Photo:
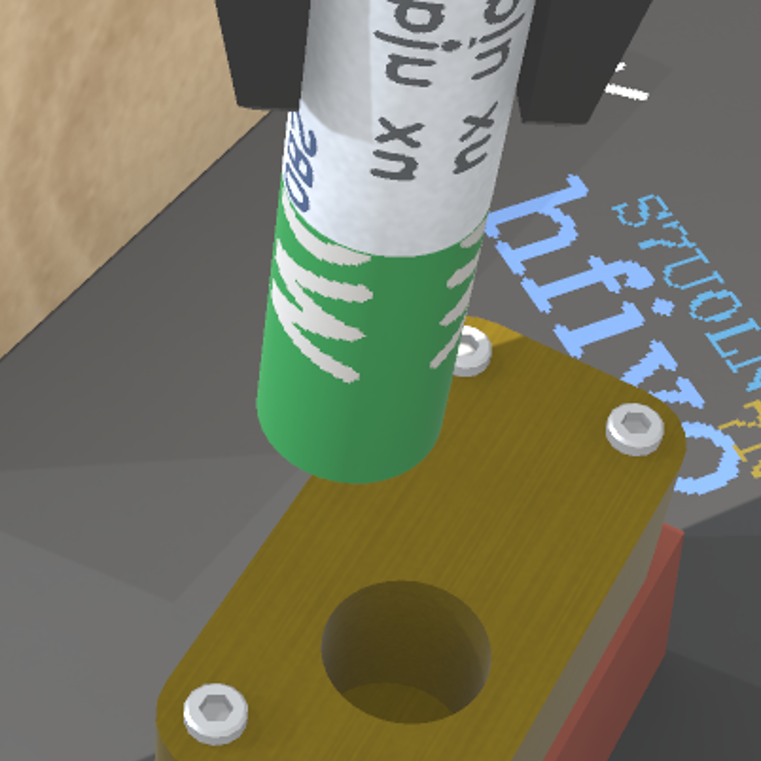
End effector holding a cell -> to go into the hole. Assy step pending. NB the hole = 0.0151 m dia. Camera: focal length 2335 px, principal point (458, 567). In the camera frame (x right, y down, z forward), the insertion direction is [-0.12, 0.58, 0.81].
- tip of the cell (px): (349, 410)
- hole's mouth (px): (406, 650)
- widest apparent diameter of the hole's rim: 171 px
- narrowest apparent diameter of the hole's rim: 141 px
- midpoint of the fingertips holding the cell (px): (405, 77)
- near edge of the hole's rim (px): (396, 722)
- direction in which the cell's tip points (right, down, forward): [-0.14, 0.55, 0.82]
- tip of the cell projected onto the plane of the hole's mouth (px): (321, 642)
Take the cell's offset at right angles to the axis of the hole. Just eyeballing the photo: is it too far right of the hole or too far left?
It's too far left.
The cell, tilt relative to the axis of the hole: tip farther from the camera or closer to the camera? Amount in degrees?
1° farther
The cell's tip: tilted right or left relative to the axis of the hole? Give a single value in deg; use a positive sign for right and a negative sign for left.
-1
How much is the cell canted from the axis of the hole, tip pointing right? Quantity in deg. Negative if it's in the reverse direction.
-1
